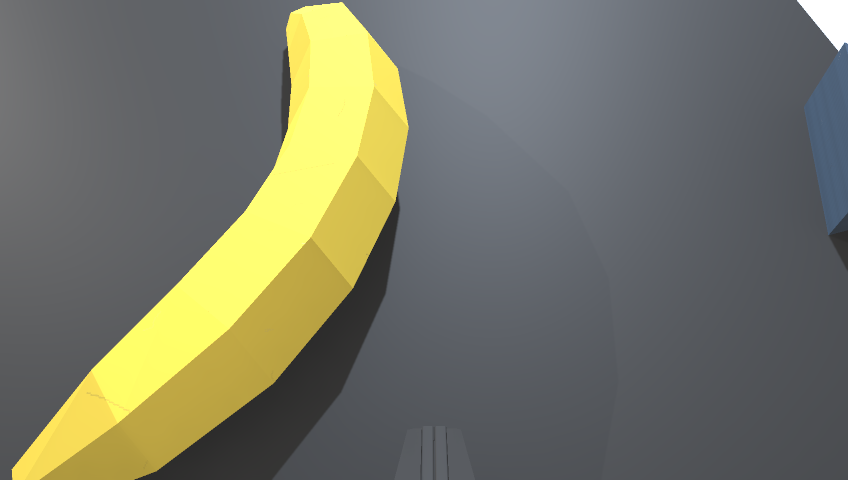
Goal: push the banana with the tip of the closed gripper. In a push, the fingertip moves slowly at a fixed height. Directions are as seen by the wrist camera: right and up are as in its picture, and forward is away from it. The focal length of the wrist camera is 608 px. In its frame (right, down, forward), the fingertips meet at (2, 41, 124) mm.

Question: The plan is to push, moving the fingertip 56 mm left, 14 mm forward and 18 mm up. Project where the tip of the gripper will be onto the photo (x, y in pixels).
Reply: (188, 341)

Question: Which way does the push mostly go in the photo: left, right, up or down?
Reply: left

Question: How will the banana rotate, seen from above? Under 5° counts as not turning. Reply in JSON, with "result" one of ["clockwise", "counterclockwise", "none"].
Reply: {"result": "clockwise"}

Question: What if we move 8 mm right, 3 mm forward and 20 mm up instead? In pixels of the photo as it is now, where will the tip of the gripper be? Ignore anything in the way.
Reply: (470, 342)

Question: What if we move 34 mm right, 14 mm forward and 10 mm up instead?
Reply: (581, 377)

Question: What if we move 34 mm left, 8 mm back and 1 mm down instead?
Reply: (253, 460)
